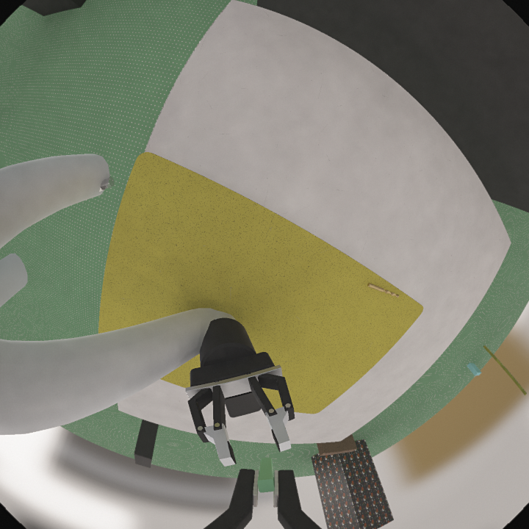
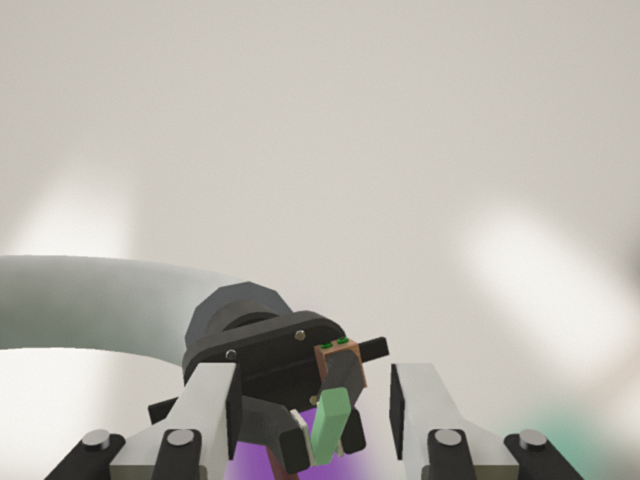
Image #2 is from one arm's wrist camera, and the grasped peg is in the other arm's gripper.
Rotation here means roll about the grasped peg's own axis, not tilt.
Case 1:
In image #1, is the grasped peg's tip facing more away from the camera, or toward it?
Away
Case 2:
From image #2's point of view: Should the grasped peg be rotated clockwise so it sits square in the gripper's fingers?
No
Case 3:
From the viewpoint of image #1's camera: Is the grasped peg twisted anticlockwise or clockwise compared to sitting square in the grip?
Anticlockwise
